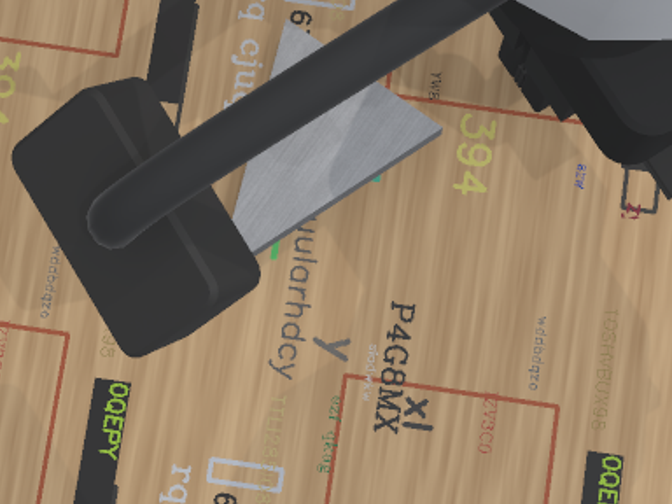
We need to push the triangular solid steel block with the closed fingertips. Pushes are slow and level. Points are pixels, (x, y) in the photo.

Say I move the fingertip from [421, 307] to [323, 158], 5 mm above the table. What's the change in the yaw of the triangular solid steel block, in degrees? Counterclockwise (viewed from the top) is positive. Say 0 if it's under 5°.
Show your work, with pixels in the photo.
In the photo, it goes mostly up.
The center of mass is at [316, 142].
The push's line passes through the center of mass.
Pushing up, through the center of mass, slides it with almost no turn.
Answer: 0
